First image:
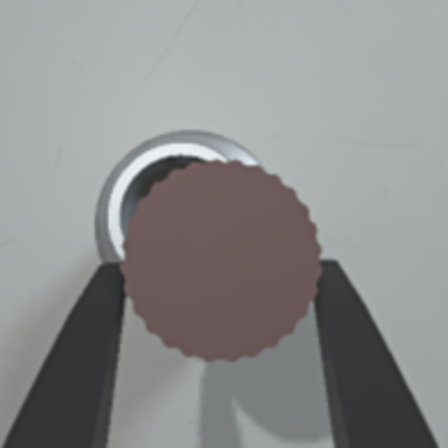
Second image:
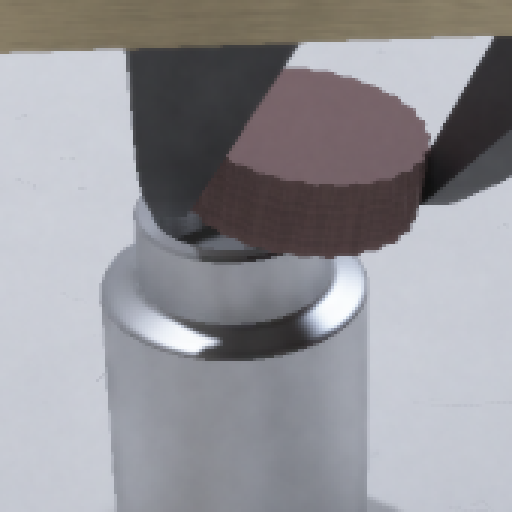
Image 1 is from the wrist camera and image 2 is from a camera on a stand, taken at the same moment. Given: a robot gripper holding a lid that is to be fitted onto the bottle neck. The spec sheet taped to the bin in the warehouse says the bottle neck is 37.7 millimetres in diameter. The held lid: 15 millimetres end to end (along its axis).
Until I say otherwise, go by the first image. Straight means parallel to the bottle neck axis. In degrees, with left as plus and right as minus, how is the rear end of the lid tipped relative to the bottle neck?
-8.6°

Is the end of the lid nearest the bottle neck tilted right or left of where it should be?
left

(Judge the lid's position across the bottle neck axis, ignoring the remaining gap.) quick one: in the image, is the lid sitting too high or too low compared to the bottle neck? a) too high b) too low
b

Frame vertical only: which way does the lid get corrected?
Toward the top

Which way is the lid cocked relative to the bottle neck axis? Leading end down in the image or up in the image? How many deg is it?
Up, 0.8°

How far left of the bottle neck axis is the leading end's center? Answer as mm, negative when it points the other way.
-10.5

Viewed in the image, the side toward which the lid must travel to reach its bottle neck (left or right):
Left

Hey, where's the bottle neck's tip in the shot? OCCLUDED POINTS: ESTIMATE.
[180, 213]

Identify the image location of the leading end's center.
[218, 260]

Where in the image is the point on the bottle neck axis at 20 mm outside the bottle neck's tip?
[168, 203]

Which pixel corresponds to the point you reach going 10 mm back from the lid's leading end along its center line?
[221, 259]

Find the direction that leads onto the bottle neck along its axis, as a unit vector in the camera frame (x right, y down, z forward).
[0.00, 0.18, 0.98]

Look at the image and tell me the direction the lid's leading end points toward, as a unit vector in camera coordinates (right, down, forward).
[-0.15, 0.17, 0.97]

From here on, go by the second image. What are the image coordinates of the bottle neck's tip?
[232, 206]

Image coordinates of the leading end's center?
[297, 193]

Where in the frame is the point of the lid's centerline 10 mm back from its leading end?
[304, 146]

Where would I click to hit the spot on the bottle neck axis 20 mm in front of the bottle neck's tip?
[229, 113]

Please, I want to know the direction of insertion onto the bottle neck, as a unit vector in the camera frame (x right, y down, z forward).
[0.04, 0.85, 0.52]

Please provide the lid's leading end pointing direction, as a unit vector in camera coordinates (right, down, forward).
[-0.11, 0.85, 0.52]

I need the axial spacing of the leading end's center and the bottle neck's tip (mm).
8.7 mm

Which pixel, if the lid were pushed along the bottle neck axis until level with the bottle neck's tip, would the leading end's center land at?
[297, 234]

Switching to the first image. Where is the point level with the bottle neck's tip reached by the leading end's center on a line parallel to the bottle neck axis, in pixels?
[220, 262]

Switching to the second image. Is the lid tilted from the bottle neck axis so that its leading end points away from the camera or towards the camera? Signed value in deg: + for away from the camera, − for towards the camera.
-0.4
